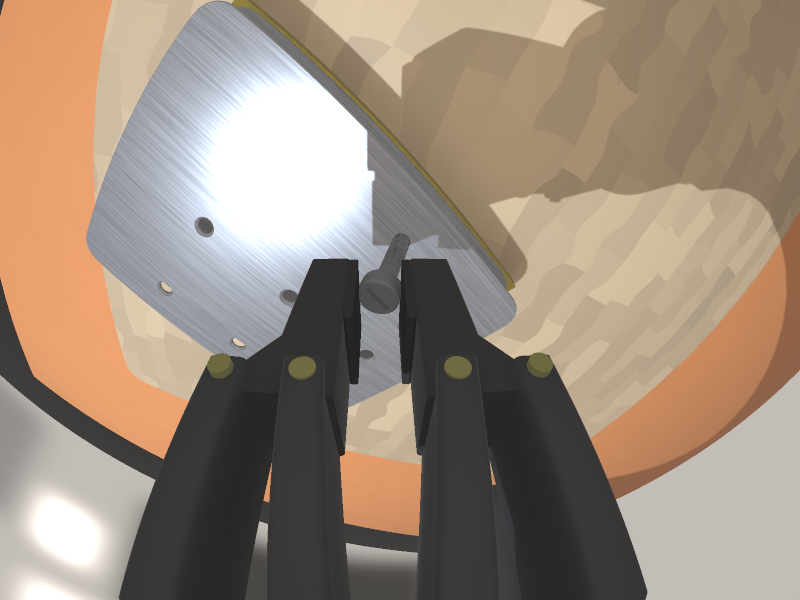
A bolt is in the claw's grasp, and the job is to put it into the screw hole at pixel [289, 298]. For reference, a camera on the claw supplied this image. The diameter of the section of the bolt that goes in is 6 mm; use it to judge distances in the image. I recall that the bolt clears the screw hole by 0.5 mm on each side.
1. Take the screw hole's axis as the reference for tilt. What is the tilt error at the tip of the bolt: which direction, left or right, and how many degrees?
Right, 11°
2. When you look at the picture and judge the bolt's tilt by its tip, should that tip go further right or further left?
The tip should go further left.
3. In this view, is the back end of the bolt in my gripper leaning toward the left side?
Yes
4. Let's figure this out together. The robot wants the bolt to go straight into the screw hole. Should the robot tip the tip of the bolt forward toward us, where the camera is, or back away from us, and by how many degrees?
Back away from us, 4 degrees.
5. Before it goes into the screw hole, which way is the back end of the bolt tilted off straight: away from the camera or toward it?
The back end is tilted 4° away from the camera.
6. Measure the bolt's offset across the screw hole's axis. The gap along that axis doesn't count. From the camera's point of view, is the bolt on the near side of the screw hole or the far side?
The near side.
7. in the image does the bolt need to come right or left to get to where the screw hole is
left
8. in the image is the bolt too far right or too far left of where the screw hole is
too far right
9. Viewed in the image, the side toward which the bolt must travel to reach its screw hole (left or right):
Left
